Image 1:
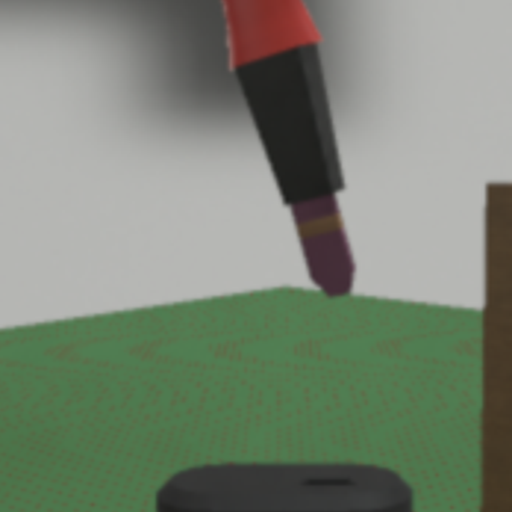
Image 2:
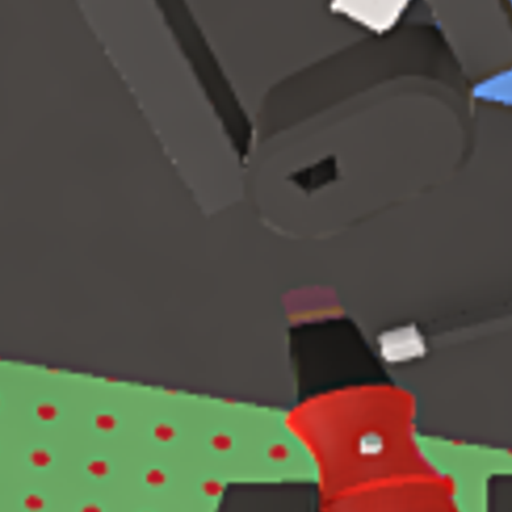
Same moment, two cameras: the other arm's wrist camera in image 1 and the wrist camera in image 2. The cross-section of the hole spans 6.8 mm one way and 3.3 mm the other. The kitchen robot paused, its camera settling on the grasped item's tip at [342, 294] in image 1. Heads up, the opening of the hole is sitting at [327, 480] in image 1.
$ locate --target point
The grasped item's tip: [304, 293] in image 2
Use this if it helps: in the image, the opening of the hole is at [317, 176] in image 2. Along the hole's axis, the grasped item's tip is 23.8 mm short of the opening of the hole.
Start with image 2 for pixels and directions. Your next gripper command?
Swing the grasped item's rear end 11.9° left and 9.9° to the far side, pivoting on its leading end. Twist it 25.6° counterclockwise, as seen from its rear end. Move the grasped item 4 mm to the near side. Then guide it straight in.
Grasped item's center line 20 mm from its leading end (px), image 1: [299, 143]
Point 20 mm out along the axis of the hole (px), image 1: [327, 327]
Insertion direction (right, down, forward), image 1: [0.00, 0.99, 0.15]
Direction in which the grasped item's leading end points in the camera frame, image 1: [0.27, 0.95, 0.15]
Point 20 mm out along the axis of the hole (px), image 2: [306, 252]
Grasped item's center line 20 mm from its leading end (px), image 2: [332, 364]
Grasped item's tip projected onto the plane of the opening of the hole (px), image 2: [317, 199]
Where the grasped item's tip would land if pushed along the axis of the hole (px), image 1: [342, 473]

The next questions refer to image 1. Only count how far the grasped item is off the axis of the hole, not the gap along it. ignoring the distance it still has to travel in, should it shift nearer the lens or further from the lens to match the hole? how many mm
nearer the lens, 3 mm
